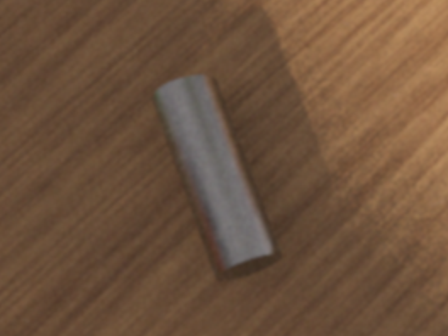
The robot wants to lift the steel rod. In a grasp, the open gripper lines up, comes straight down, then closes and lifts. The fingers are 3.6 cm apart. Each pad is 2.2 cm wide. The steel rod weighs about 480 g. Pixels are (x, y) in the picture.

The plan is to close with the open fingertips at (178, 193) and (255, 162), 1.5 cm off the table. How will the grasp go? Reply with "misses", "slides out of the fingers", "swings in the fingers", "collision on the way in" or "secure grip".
secure grip
